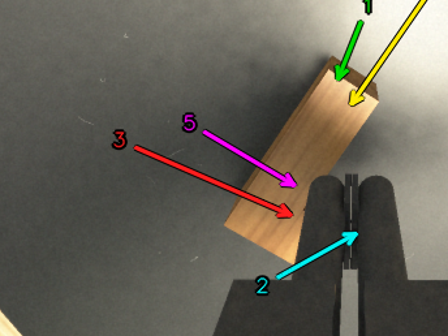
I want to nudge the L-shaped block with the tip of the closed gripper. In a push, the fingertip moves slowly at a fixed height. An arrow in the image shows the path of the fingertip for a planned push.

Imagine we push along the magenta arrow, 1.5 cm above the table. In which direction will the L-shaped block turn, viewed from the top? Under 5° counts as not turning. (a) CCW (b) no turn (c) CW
a
